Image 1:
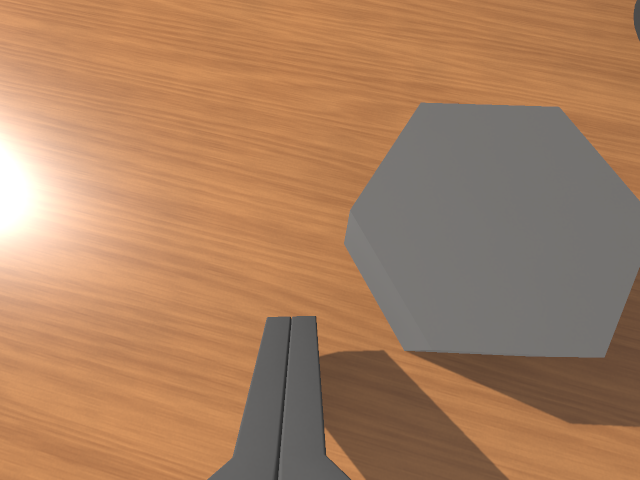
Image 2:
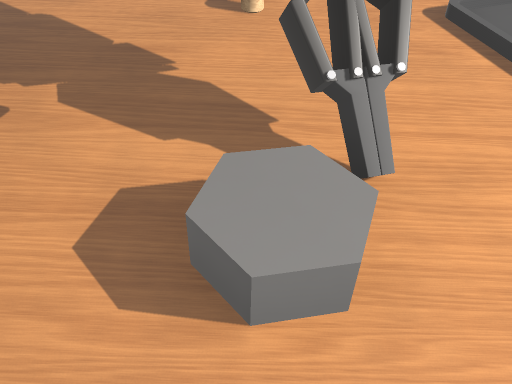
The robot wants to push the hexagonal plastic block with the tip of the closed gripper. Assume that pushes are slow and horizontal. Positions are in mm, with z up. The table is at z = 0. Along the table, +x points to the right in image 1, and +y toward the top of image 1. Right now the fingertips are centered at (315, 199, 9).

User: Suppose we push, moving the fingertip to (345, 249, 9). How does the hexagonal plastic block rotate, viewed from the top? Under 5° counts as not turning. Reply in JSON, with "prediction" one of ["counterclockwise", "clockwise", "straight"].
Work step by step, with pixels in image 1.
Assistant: The push goes from (293, 341) to (374, 201).
In image 1, it goes mostly up.
The center of mass is at (478, 234). Projected to the push's height, it's at (468, 241).
The push's line passes left of the center of mass.
Pushing up, left of the center of mass, turns it clockwise.
Answer: {"prediction": "clockwise"}

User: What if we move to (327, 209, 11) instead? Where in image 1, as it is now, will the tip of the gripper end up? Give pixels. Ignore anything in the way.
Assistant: (327, 309)

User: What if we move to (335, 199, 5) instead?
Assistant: (350, 341)

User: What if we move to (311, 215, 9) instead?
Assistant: (281, 293)

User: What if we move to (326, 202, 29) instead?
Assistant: (326, 326)
